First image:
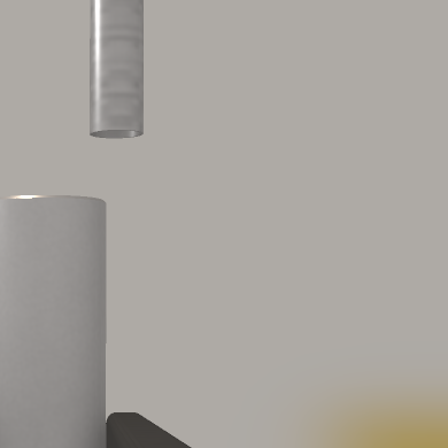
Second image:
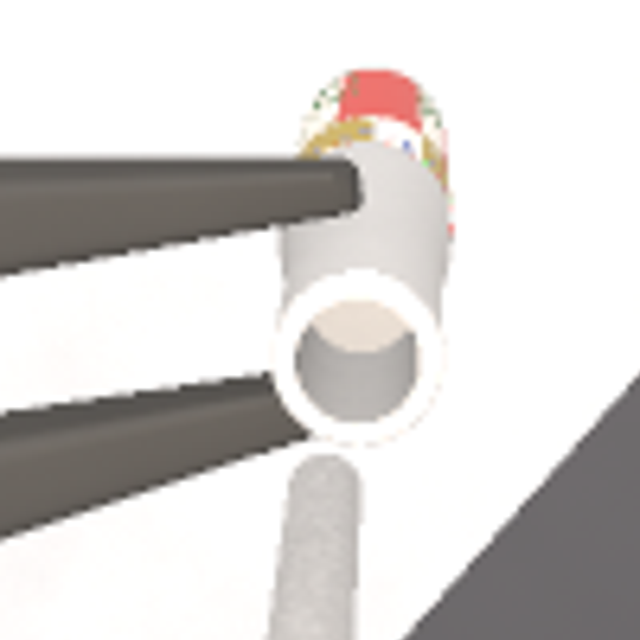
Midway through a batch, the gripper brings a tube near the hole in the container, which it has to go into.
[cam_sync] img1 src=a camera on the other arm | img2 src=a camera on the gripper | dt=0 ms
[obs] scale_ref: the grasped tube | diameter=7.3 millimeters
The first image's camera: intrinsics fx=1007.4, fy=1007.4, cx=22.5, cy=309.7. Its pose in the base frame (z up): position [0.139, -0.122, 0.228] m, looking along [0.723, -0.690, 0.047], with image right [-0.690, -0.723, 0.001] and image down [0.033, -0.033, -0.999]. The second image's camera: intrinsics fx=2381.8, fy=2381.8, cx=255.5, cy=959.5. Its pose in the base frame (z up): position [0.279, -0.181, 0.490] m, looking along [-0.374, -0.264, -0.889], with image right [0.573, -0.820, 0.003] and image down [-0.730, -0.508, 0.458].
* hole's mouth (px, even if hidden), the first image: (44, 201)
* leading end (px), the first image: (116, 134)
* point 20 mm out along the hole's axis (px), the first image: (44, 59)
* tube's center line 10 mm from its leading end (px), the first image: (116, 60)
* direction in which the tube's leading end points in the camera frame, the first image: [0.00, 1.00, 0.01]
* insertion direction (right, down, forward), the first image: [0.00, 1.00, 0.01]
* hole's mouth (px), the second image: (357, 361)
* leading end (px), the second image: (325, 488)
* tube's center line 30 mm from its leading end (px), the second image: (315, 588)
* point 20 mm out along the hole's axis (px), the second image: (354, 414)
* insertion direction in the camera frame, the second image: [0.05, -0.47, 0.88]
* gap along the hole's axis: 8.6 mm
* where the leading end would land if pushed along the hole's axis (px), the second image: (327, 464)
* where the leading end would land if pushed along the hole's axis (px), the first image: (116, 197)

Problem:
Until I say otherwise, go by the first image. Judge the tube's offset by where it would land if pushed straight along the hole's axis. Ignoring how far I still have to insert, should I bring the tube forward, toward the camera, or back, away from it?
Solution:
I should bring it back.

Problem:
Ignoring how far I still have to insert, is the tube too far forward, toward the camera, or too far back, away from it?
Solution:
It's too far forward.
